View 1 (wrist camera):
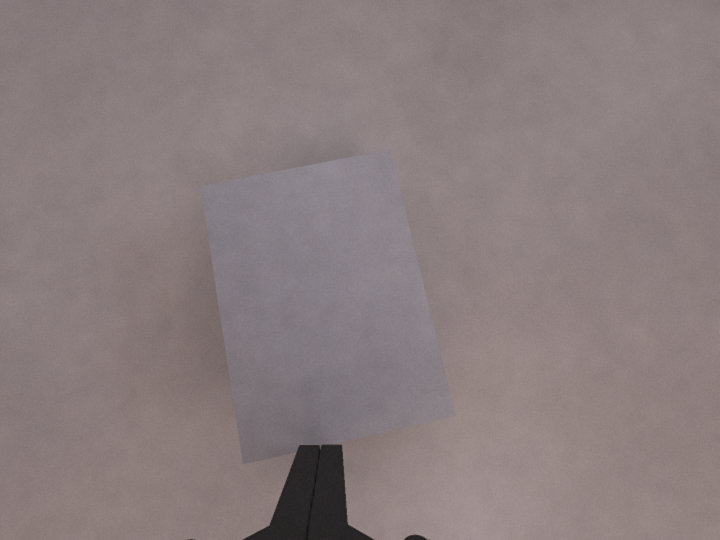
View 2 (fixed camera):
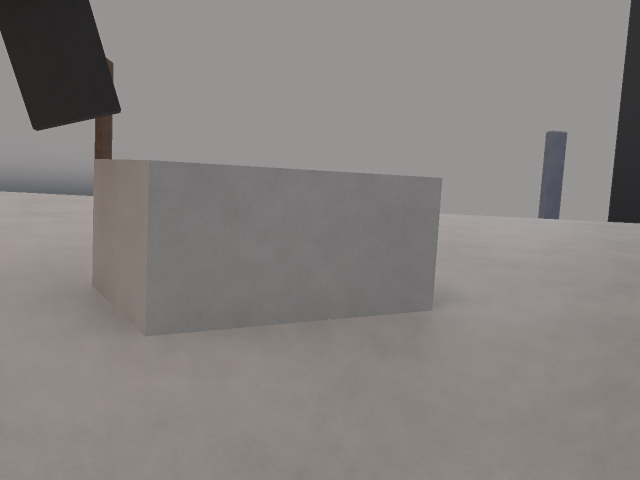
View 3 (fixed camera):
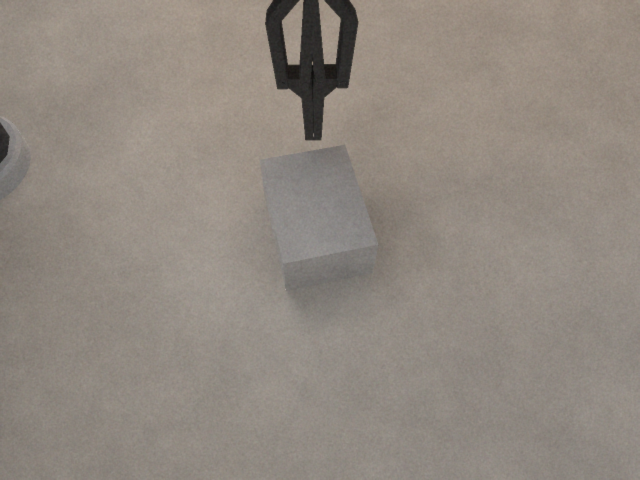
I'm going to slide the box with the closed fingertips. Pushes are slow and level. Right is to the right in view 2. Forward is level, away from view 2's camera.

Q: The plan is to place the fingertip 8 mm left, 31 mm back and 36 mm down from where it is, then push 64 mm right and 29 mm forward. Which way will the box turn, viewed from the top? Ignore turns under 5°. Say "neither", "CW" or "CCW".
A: CCW
